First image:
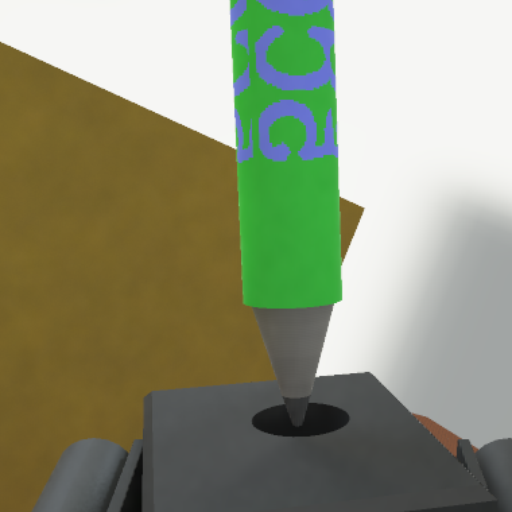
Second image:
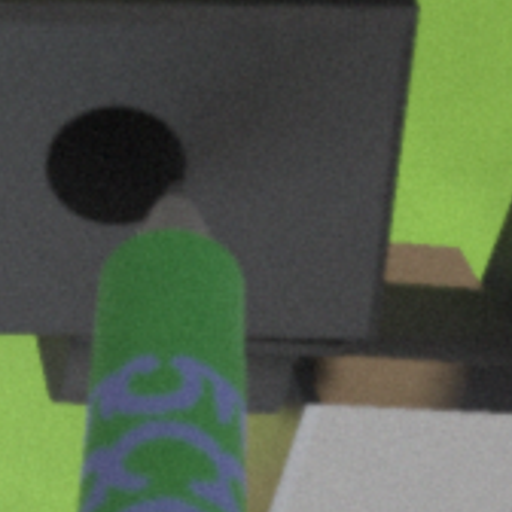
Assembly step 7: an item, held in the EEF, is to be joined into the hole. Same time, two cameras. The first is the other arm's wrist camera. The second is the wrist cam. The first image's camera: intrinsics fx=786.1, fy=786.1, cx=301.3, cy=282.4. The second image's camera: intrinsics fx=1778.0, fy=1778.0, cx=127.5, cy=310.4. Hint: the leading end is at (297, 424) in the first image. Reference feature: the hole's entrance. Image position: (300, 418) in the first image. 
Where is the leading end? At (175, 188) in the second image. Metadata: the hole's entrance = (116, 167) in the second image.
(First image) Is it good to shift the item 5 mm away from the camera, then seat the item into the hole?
Not yet. Swing the item's tail end 3° towards the camera, pivoting on its leading end. Then make that move, and guide it straight in.
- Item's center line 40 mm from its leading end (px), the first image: (283, 53)
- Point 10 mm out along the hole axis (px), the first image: (297, 335)
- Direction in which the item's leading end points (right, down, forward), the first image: [0.04, 0.99, 0.13]
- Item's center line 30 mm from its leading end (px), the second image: (165, 428)
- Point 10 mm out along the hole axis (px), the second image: (116, 237)
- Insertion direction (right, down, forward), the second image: [-0.01, -0.60, 0.80]
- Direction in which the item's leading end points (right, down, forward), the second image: [0.05, -0.59, 0.80]
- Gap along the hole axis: 1 mm
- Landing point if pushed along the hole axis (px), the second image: (175, 180)
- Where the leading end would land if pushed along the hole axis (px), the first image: (297, 434)
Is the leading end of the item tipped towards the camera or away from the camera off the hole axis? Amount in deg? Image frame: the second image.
Away, 1°
